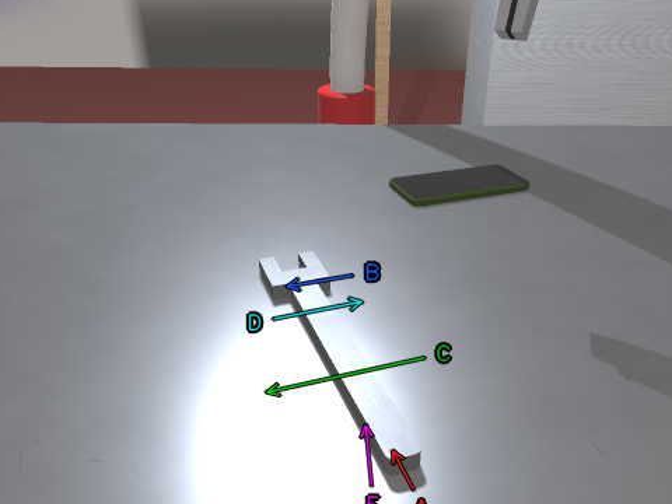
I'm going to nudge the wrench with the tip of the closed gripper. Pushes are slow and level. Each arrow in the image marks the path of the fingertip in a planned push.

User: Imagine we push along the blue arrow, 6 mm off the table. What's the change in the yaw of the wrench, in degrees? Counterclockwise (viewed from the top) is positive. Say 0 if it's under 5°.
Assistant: 17
